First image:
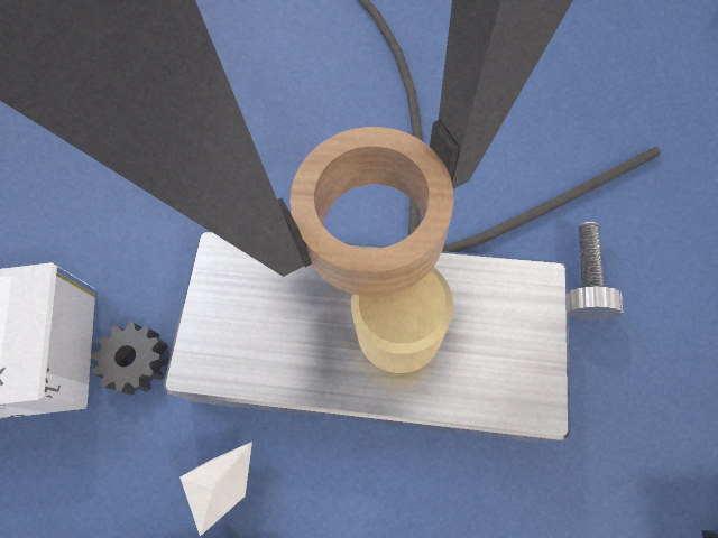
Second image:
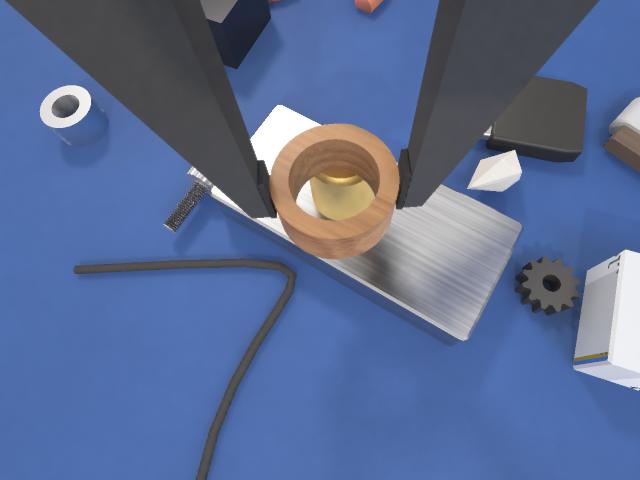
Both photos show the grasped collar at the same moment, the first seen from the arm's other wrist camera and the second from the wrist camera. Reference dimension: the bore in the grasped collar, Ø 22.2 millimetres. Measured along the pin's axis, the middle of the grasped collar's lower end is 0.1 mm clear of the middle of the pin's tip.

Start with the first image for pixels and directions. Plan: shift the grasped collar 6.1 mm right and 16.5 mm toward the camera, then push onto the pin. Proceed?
Yes. It's already straight, so go ahead.
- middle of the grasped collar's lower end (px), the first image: (373, 228)
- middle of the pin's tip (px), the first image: (402, 301)
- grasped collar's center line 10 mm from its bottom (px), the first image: (372, 208)
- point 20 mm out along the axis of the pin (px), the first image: (404, 267)
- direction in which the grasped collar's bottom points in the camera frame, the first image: [0.05, 0.35, 0.94]
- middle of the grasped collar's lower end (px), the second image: (335, 205)
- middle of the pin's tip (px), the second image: (341, 151)
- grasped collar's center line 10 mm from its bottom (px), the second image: (334, 188)
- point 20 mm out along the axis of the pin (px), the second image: (340, 106)
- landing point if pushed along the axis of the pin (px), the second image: (335, 205)
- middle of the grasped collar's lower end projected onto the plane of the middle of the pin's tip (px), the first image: (373, 229)
